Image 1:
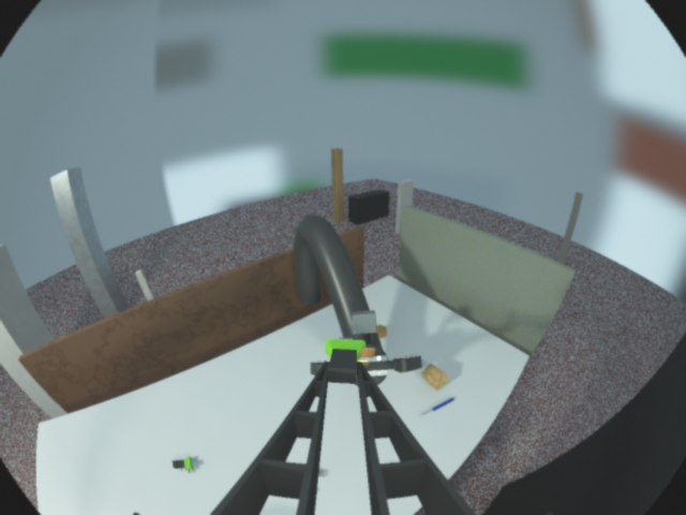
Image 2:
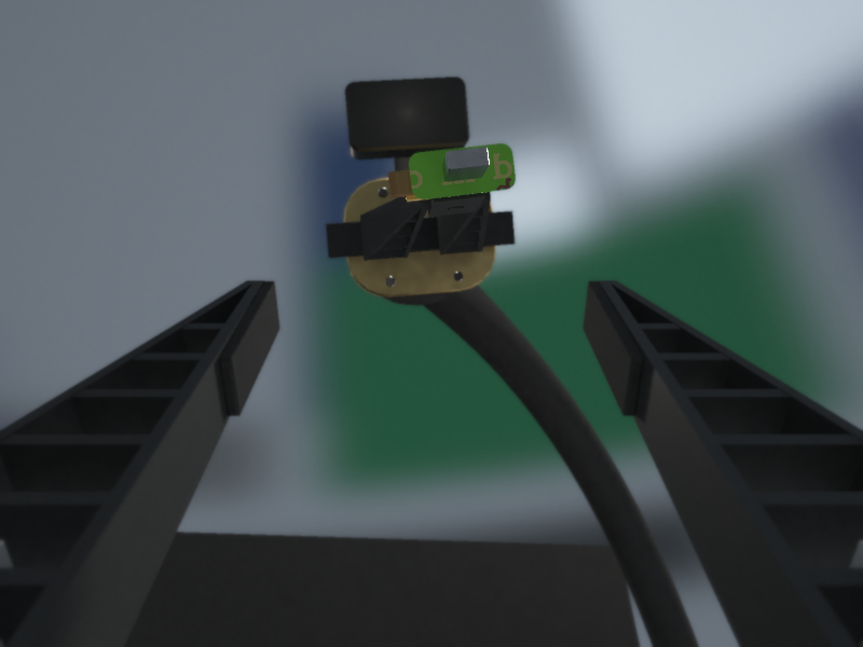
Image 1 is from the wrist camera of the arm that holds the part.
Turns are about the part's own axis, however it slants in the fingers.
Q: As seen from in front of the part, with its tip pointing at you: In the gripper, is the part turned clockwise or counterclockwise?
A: counterclockwise
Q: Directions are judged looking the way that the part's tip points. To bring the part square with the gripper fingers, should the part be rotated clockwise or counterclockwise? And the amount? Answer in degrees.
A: counterclockwise, 2 deg
